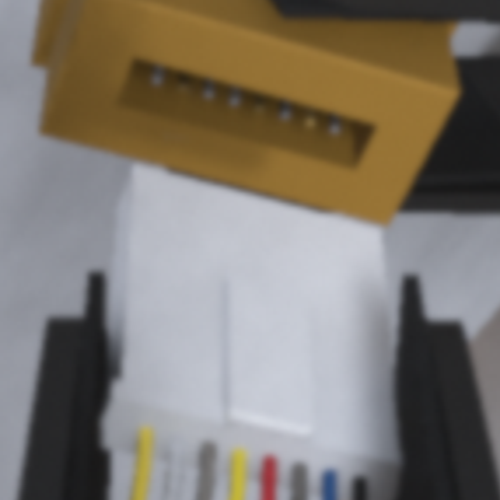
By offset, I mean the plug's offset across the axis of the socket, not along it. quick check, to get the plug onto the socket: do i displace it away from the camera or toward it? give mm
toward the camera, 3.7 mm

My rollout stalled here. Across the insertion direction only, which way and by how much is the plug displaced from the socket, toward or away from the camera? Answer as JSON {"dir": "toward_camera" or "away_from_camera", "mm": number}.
{"dir": "away_from_camera", "mm": 3.7}

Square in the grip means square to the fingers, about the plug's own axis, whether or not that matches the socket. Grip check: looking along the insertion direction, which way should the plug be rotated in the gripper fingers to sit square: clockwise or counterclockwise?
Counterclockwise

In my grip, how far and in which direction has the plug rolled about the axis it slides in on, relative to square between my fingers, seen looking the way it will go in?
18.3° clockwise

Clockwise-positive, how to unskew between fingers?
-18.3°
